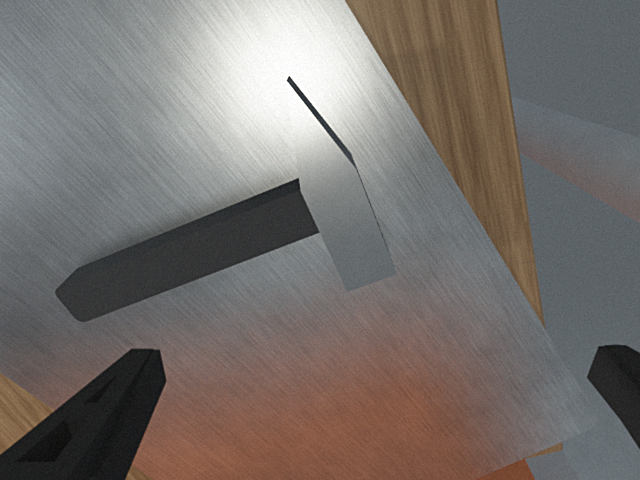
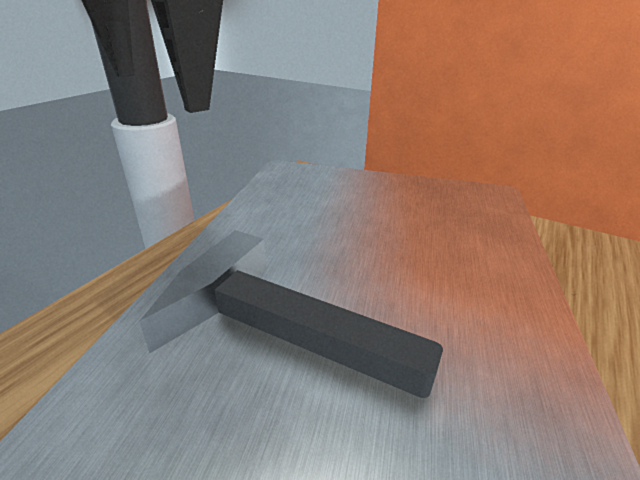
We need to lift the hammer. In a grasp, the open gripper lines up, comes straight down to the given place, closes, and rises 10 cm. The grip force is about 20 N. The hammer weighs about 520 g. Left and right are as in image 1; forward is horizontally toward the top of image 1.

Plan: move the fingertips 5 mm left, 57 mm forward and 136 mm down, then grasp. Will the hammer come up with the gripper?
No.

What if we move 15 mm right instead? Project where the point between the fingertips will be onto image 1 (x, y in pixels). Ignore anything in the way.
[451, 362]

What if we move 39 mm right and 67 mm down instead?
[462, 227]
